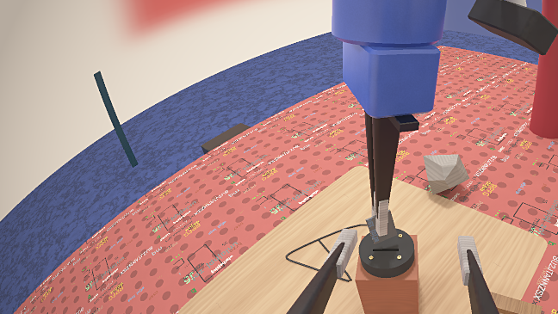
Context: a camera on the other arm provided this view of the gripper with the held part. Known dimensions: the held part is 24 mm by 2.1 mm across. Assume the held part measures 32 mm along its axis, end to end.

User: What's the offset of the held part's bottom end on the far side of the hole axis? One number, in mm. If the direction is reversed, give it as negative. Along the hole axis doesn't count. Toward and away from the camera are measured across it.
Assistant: 6.2
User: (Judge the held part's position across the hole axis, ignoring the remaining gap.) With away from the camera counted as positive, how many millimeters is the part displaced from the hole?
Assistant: 6.2 mm
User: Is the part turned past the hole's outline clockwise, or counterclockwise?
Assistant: counterclockwise
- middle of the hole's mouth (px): (385, 249)
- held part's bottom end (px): (385, 239)
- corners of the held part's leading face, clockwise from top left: (373, 243), (396, 233), (397, 235), (374, 244)
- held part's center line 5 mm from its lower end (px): (384, 235)
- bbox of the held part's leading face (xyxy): [373, 233, 397, 244]
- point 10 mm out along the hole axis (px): (384, 242)
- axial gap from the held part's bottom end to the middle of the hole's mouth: 8.5 mm
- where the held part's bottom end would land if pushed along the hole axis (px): (386, 245)
